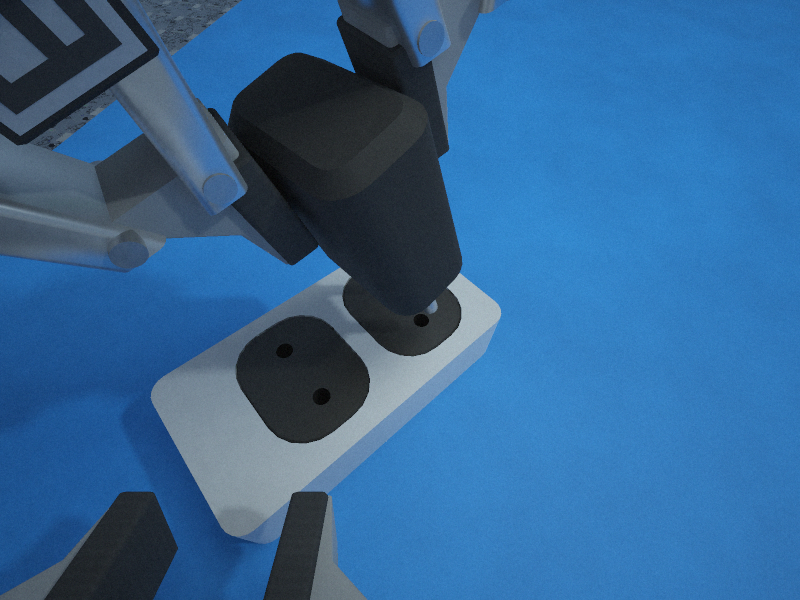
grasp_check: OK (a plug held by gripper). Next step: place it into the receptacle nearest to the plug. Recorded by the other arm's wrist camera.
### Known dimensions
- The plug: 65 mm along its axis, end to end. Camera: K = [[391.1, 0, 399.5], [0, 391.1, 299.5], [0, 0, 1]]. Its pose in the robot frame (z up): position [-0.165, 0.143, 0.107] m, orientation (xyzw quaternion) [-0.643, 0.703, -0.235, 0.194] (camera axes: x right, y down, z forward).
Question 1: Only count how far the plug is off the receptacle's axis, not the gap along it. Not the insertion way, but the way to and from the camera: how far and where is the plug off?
2.8 mm too close to the camera

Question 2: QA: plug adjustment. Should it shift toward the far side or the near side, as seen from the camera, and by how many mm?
Far side, 2.8 mm

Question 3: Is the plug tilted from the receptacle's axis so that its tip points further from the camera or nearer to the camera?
further

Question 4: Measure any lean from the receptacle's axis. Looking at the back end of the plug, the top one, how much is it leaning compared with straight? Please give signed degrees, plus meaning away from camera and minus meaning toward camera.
-9°

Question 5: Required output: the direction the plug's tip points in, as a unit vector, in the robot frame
[0.11, -0.31, -0.95]

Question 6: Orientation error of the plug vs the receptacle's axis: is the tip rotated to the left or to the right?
right

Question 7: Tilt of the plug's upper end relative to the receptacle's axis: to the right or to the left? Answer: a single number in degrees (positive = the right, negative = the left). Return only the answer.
-16

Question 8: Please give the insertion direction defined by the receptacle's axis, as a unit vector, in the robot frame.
[0.00, 0.00, -1.00]

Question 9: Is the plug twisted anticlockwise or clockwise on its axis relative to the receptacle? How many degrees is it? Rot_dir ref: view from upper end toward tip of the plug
1° anticlockwise

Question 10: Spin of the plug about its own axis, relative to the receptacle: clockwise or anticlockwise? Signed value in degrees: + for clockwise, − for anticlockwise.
-1

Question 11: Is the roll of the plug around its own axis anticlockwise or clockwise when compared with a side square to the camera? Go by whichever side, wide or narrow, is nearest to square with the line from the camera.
anticlockwise

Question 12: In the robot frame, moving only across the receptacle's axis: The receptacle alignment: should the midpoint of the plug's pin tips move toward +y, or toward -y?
+y

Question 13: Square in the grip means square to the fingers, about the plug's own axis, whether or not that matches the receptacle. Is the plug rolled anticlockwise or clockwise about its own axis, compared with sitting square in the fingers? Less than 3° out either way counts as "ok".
anticlockwise

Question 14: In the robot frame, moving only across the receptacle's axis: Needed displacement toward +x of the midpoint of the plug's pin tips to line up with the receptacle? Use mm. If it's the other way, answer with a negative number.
3.1
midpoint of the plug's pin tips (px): (408, 290)
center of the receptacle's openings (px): (401, 301)
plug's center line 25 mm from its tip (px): (383, 243)
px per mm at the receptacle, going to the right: 3.0
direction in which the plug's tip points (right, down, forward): [0.26, 0.44, 0.86]
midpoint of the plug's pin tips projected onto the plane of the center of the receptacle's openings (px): (406, 309)
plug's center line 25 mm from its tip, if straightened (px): (413, 230)
